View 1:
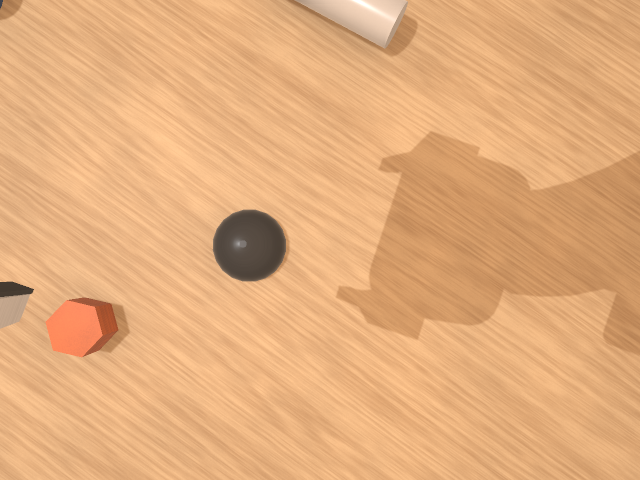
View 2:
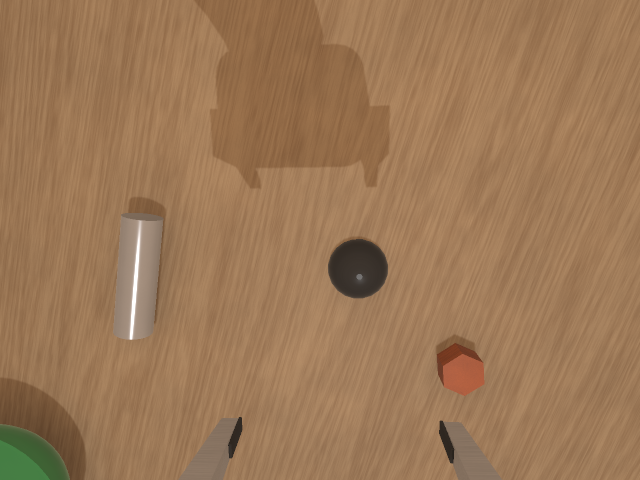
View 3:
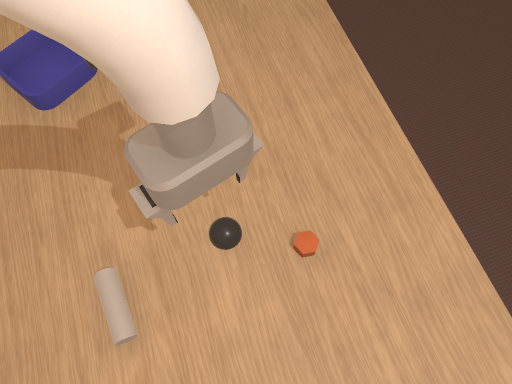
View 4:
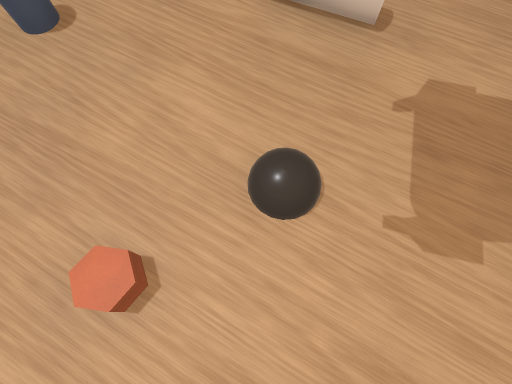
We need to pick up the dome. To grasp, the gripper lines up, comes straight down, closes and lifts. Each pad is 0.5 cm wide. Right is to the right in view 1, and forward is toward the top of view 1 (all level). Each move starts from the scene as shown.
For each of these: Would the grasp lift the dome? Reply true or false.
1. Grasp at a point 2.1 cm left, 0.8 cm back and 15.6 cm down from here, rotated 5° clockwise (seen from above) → false
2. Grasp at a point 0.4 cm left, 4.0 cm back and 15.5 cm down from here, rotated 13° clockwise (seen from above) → false
